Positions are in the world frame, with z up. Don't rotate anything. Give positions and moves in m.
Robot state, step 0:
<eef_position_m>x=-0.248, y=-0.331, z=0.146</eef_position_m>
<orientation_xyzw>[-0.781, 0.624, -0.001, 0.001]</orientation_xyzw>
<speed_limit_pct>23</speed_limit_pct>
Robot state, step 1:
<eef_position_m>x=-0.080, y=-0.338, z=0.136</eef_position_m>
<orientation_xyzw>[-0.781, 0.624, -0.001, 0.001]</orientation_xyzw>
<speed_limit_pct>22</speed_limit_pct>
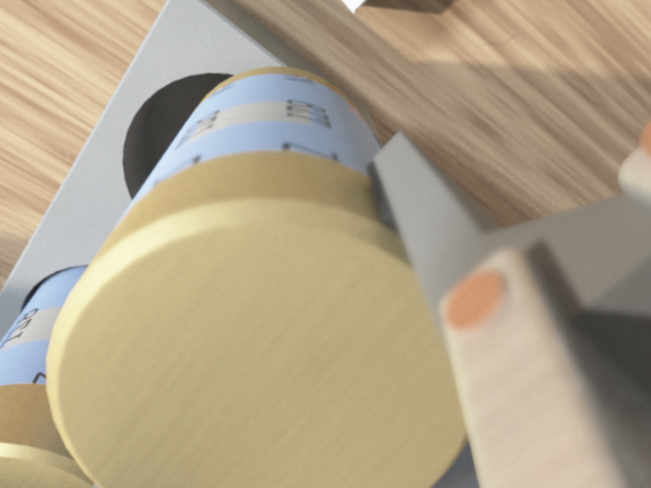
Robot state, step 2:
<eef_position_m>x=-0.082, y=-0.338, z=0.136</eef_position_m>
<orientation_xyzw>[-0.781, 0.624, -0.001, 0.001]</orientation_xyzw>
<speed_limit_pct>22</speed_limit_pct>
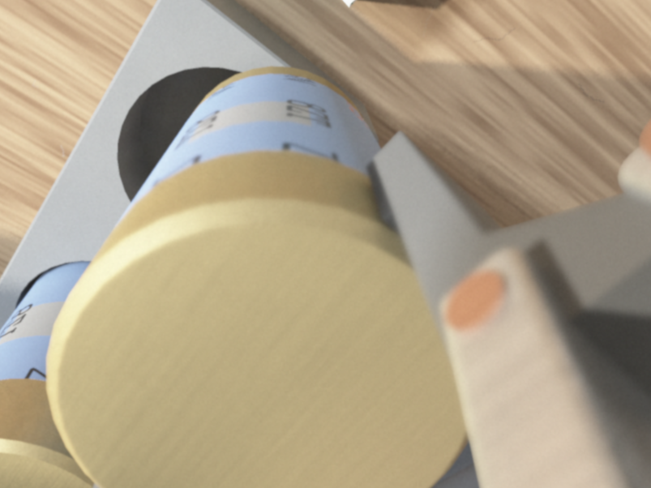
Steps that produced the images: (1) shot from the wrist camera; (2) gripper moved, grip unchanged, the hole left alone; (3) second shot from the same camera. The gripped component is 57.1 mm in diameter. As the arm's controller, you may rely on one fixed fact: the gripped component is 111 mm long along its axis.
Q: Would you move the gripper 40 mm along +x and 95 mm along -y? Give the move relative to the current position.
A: x=0.040, y=-0.095, z=0.000
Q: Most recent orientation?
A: [-0.781, 0.624, -0.001, 0.001]
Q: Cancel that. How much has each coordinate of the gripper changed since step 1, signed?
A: x=-0.002, y=0.000, z=0.000
